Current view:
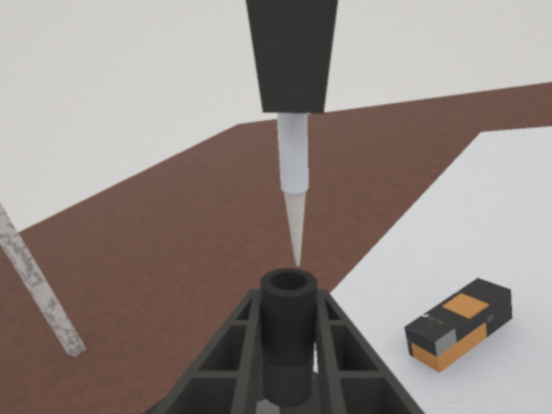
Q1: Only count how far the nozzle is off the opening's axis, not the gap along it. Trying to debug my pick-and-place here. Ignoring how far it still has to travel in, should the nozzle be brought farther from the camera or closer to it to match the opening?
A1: Closer

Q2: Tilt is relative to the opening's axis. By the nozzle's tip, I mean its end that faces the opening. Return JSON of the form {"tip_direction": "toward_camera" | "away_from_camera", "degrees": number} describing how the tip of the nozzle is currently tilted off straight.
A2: {"tip_direction": "away_from_camera", "degrees": 9.3}

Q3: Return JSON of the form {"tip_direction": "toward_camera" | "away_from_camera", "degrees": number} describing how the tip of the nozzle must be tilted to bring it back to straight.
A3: {"tip_direction": "toward_camera", "degrees": 9.3}

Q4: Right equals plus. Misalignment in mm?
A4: 3 mm

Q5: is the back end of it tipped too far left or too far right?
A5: left
